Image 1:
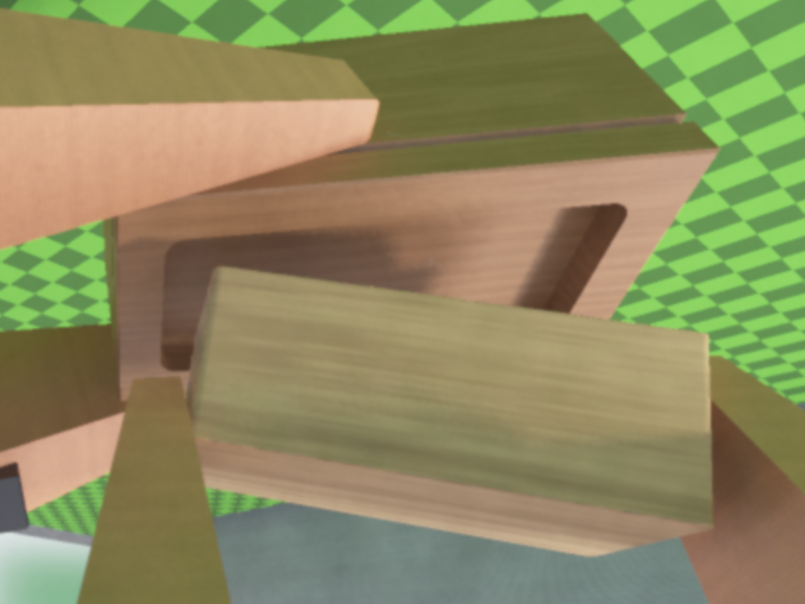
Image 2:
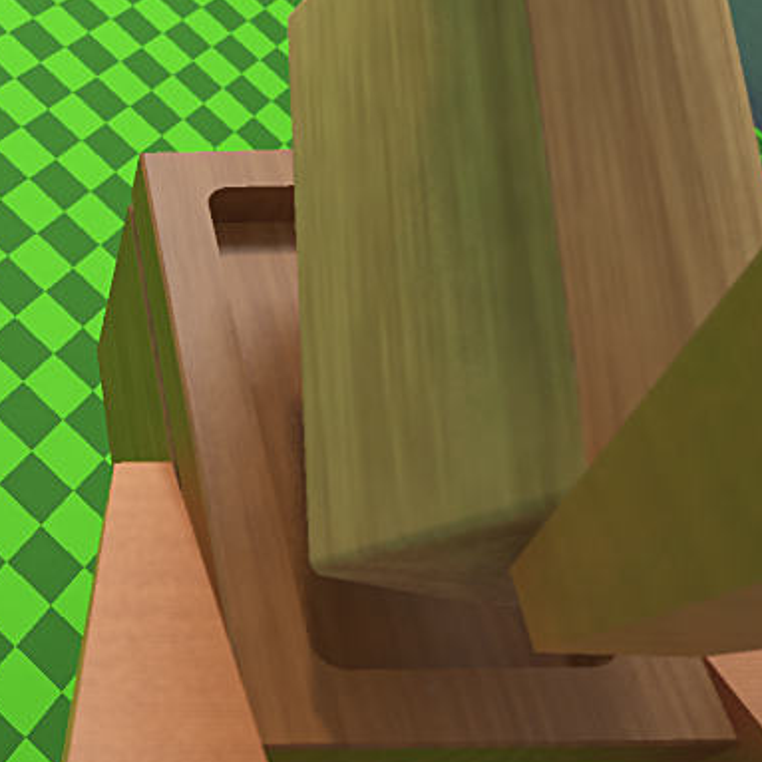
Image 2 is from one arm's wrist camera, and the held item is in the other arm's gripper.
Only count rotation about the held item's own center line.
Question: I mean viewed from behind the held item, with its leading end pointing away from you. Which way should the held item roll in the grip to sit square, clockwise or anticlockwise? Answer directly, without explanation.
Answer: Clockwise
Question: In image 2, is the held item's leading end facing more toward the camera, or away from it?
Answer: Away
